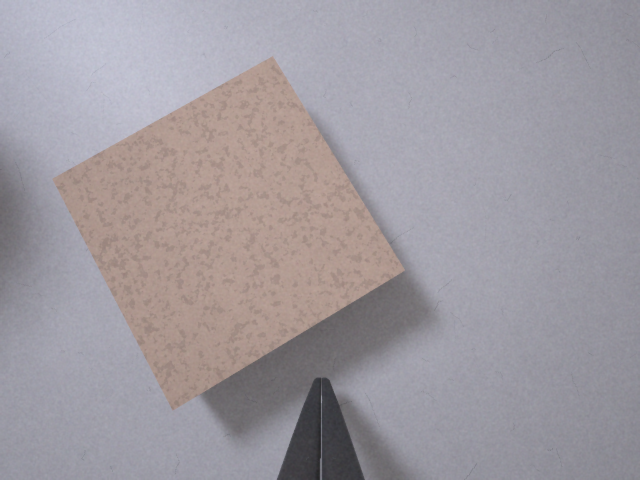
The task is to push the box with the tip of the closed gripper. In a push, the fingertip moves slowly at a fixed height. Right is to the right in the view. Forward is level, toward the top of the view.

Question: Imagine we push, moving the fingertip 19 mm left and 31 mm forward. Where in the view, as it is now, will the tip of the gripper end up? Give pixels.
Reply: [273, 299]

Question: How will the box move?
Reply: It slides along with almost no turn.
